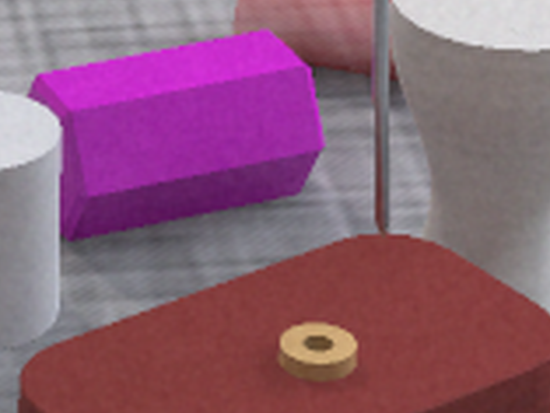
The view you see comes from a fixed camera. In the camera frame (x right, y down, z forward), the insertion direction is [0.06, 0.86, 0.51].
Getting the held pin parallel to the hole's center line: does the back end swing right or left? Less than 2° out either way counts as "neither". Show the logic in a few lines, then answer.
Tip at (382, 237)
30 mm back along its center line: (381, 38)
If it were straight, that would be at (397, 21)
The difference has a component of 15.9 px left
At about 8.62 px/mm, that's 15.9 / 8.62 = 1.8 mm
Its back end leans asin(1.8 / 30) = 3° that way, so its tip points right
=> Right
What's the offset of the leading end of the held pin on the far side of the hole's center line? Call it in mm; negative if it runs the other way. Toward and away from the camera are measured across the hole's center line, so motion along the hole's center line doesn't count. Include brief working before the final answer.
Tip at (382, 237), hole at (318, 343)
Gap along the axis ≈ 15.0 mm
Pushed straight in, it lands at (375, 340)
Its miss has a component of 7.0 px away from the camera
Scale that way ≈ 4.2 px/mm
Offset = 7.0 / 4.2 = 1.7 mm
=> 1.7
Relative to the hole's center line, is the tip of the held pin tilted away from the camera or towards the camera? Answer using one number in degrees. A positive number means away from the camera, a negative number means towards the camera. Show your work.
Tip at (382, 237)
30 mm back along its center line: (381, 38)
If it were straight, that would be at (397, 21)
The difference has a component of 15.3 px towards the camera
At about 3.8 px/mm, that's 15.3 / 3.8 = 4.0 mm
Its back end leans asin(4.0 / 30) = 8° that way, so its tip points away from the camera
=> 8
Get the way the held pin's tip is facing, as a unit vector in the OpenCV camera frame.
[0.15, 0.78, 0.60]
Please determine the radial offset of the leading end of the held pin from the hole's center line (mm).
7.3
